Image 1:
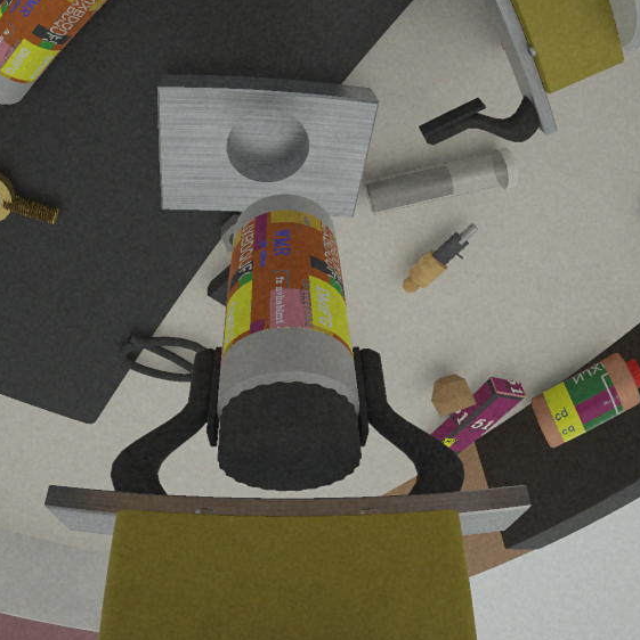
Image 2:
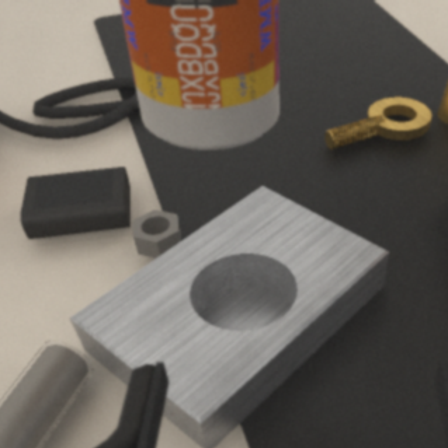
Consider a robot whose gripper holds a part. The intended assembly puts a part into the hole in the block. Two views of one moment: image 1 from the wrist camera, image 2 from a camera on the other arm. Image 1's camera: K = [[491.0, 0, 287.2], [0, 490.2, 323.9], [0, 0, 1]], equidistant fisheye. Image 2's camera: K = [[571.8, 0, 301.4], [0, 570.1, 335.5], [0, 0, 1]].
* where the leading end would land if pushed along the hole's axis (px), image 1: (274, 149)
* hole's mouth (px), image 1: (268, 147)
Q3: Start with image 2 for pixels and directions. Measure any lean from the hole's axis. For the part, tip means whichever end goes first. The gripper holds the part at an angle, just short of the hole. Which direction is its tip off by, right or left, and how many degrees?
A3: Left, 2 degrees
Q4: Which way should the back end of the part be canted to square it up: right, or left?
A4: It should be canted left.
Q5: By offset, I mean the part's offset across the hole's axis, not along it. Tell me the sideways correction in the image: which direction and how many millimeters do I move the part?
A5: Right, 3 mm
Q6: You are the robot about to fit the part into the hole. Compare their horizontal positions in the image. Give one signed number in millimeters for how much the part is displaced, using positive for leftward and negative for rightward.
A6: +3 mm
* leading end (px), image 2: (212, 118)
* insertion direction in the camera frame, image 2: [0.00, 0.64, 0.77]
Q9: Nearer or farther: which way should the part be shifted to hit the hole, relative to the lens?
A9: Farther
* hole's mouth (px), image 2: (243, 289)
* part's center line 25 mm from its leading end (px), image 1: (285, 279)
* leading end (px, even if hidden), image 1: (284, 233)
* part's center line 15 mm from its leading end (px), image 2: (206, 61)
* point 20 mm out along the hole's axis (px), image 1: (269, 167)
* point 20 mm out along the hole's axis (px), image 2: (238, 248)
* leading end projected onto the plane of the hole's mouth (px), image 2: (235, 293)
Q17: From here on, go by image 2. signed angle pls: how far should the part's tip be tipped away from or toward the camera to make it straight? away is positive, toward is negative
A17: +2°
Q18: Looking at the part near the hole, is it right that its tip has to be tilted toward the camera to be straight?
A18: No
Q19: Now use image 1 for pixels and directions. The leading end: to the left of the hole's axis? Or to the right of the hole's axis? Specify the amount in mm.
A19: 3 mm right
